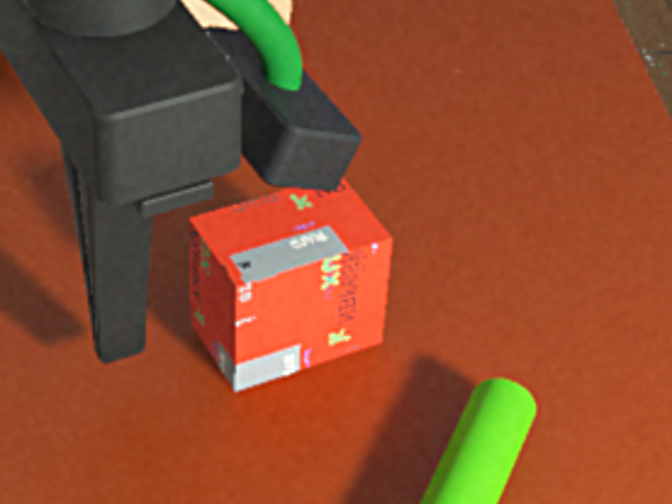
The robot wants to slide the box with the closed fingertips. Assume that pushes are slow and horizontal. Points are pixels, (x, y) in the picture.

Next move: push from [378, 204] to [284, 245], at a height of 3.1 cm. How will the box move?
It slides, and turns counterclockwise by about 20° (seen from above).
